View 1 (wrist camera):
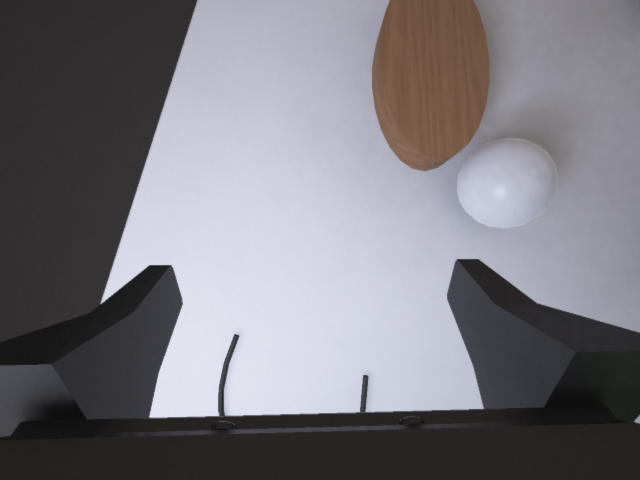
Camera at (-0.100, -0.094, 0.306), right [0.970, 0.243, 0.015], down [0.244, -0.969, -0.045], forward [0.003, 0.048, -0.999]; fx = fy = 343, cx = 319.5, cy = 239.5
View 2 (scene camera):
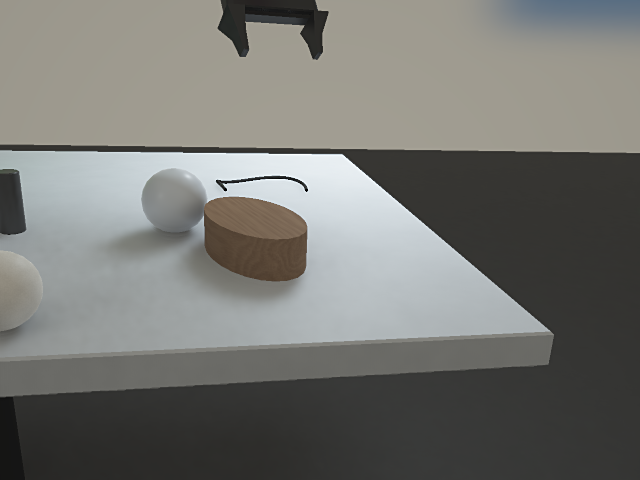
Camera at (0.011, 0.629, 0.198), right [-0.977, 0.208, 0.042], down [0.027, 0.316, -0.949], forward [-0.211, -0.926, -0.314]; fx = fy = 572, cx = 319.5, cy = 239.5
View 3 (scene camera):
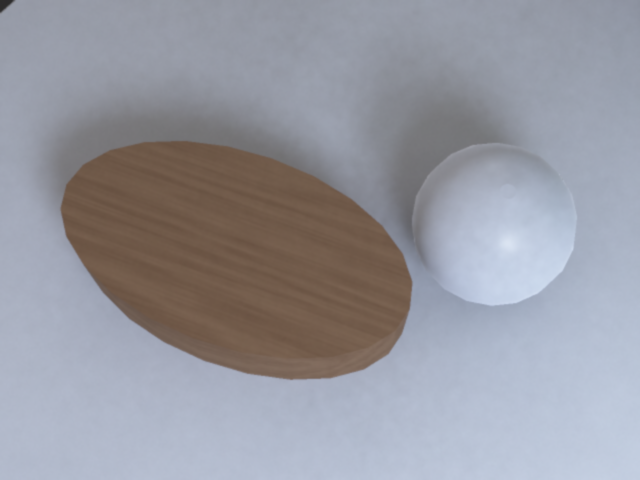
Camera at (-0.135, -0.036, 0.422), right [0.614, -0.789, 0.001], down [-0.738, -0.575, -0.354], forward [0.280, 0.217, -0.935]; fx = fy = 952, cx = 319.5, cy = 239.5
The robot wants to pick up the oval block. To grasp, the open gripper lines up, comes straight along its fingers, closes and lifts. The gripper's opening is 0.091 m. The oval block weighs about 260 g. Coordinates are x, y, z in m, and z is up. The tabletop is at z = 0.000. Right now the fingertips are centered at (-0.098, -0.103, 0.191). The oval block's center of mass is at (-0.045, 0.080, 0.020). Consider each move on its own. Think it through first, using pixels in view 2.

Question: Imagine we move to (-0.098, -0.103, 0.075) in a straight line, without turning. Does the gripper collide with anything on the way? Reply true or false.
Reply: Path of the gripper's tip: (282, 55) to (280, 149)
Height above the table: 0.191 m to 0.075 m
Nothing is in the way.
Answer: false

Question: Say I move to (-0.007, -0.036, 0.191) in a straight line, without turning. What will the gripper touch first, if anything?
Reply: Path of the gripper's tip: (282, 55) to (208, 52)
Height above the table: 0.191 m to 0.191 m
Nothing is in the way.
Answer: Nothing

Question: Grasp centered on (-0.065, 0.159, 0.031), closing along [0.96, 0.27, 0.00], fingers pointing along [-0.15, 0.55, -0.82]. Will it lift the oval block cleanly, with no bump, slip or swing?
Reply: Open fingertips: (235, 256) and (330, 243)
Their height above the table: 0.031 m
Way in: clear.
The fingers overlap it by 0.017 m from their tips.
They meet a corner or a slope.
That's too steep for friction to hold.
Answer: No

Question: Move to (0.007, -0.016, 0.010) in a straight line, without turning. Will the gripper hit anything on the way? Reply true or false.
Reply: Path of the gripper's tip: (282, 55) to (199, 218)
Height above the table: 0.191 m to 0.010 m
After 0.164 m, a finger hits the ball at (180, 171).
Answer: true

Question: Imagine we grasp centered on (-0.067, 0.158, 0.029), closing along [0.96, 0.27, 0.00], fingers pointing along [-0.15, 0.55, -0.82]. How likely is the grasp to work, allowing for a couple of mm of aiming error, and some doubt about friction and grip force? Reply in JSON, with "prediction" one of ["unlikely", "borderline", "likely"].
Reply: Open fingertips: (238, 257) and (332, 245)
Their height above the table: 0.029 m
Way in: clear.
The fingers overlap it by 0.019 m from their tips.
They meet a corner or a slope.
That's too steep for friction to hold.
Answer: {"prediction": "unlikely"}

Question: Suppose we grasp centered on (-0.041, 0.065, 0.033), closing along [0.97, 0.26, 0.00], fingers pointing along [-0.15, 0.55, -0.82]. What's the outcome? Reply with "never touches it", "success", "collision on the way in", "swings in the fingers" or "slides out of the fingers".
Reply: Open fingertips: (204, 221) and (288, 213)
Their height above the table: 0.033 m
Way in: clear.
The fingers overlap it by 0.014 m from their tips.
Width at the pads: 0.086 m
Once gripped, the pads press on it about 5° from head-on.
Weight: about 260 g
Center of mass: (253, 234)
The pads can hold that.
Answer: success
